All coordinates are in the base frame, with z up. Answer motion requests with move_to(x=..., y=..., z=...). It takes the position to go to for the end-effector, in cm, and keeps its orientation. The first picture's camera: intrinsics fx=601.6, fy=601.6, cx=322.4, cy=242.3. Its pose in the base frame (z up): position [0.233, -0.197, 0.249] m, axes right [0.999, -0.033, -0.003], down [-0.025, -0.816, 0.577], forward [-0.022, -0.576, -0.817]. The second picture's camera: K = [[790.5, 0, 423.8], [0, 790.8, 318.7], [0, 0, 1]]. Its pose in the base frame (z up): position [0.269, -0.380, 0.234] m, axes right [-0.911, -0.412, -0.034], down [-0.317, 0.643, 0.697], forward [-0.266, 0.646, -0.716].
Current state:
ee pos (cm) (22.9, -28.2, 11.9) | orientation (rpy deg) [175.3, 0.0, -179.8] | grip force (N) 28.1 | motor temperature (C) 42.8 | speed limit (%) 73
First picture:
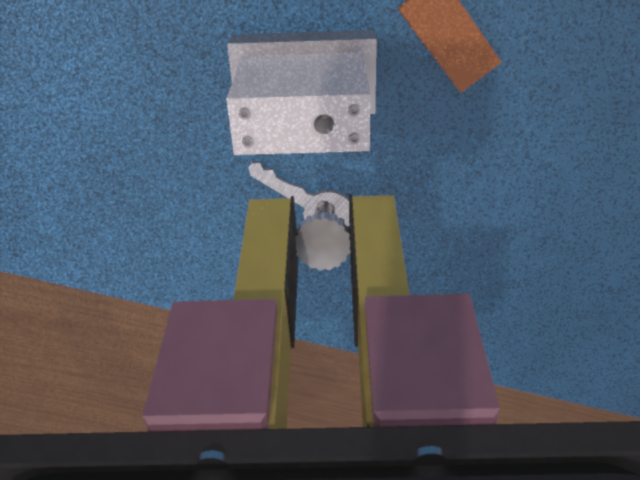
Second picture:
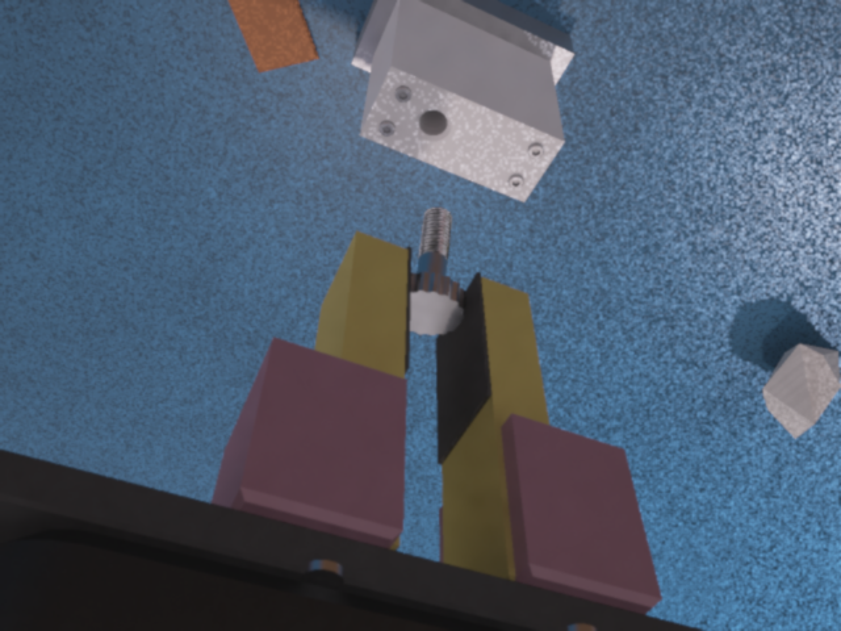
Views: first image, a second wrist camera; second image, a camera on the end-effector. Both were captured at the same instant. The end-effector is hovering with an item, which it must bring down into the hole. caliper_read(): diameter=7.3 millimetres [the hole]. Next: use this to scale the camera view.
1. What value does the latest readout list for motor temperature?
42.8 C

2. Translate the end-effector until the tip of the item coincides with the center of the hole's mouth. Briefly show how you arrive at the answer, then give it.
Now at (22.9, -28.2, 11.9)
Move by (0.0, 0.6, -4.5)
x: 22.9 + 0.0 = 22.9
y: -28.2 + 0.6 = -27.6
z: 11.9 - 4.5 = 7.4
Answer: move_to(x=22.9, y=-27.6, z=7.4)
